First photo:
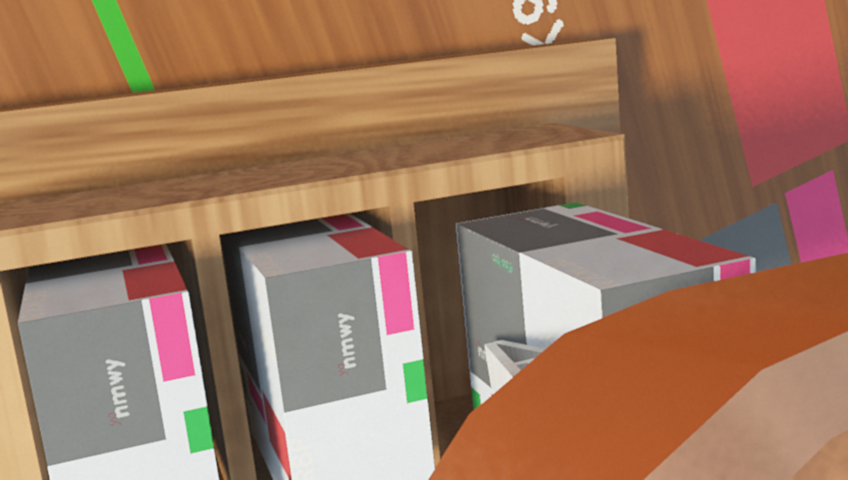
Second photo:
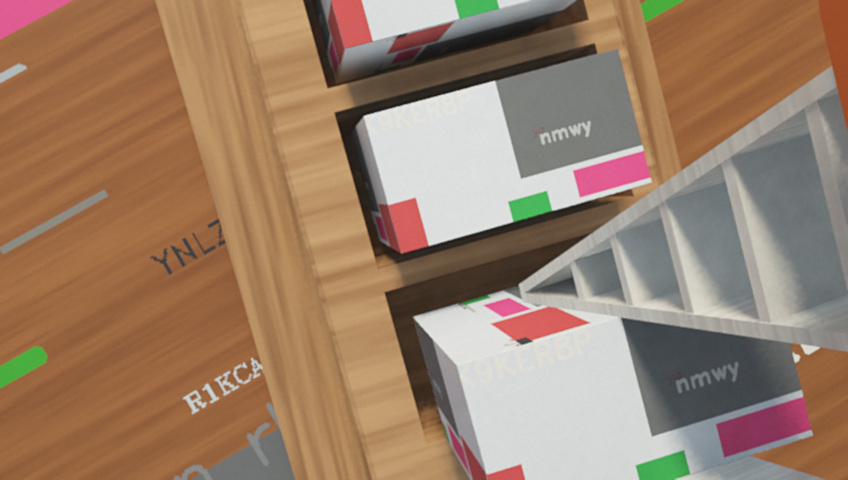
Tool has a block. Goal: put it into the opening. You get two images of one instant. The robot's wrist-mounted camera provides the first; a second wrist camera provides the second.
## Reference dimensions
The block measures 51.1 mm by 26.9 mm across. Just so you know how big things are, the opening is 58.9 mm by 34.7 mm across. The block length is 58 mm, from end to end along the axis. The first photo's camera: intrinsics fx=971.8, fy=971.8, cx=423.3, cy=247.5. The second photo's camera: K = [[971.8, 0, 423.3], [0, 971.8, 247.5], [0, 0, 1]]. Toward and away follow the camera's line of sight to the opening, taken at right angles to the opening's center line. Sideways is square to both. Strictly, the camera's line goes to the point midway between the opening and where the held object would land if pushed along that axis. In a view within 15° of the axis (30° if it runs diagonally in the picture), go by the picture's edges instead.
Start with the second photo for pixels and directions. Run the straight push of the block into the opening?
Yes. It's lined up and straight, so push it straight in.

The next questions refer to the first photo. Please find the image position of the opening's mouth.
x=502, y=321

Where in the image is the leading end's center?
x=526, y=331

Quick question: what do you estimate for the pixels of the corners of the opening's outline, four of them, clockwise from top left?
x=413, y=202, x=564, y=176, x=581, y=428, x=440, y=464

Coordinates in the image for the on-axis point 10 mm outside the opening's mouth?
x=521, y=334

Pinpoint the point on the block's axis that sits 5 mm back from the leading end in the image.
x=536, y=337

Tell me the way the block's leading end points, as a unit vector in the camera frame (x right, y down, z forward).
[-0.33, -0.19, 0.92]

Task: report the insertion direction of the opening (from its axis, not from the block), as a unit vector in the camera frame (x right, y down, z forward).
[-0.33, -0.19, 0.92]

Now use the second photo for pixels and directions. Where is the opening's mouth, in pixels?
x=533, y=330

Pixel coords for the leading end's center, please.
x=545, y=343

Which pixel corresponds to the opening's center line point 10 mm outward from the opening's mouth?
x=545, y=337

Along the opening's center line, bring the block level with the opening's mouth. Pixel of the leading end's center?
x=535, y=337

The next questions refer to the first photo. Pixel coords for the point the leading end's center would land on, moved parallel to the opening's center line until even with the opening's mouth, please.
x=509, y=320

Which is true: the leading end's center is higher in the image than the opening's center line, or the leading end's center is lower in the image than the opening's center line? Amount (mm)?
0.2 mm higher
